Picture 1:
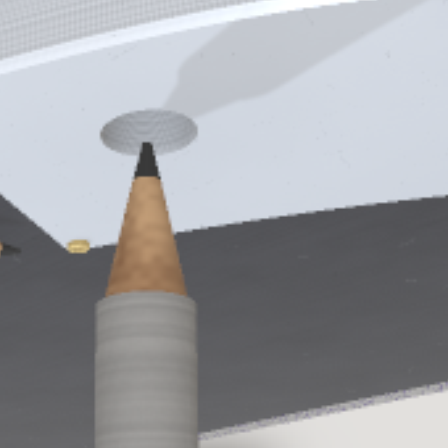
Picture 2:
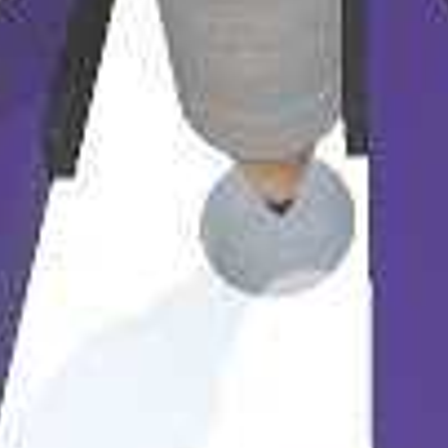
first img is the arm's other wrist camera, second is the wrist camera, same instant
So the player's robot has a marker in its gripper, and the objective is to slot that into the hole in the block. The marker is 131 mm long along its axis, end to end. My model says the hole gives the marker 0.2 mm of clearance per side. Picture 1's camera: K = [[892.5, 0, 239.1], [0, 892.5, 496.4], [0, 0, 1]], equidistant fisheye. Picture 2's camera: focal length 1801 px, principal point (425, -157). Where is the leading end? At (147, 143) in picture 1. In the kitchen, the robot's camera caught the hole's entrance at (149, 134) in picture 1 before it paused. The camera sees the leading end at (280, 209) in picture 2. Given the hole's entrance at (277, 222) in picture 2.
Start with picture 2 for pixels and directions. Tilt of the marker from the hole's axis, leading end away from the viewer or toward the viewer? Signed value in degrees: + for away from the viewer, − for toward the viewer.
0
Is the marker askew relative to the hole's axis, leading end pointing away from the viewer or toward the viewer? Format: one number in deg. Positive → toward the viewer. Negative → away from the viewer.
0
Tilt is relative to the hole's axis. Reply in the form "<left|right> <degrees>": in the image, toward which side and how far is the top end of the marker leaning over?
right 3
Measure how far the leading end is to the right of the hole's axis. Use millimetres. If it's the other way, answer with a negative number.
0.7
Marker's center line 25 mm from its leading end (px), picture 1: (146, 268)
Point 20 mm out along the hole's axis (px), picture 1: (153, 231)
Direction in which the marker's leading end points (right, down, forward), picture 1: [-0.02, -1.00, 0.08]
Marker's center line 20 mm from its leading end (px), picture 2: (271, 132)
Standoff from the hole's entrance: 1.6 mm
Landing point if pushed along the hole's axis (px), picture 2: (281, 214)
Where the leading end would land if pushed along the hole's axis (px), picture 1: (146, 136)
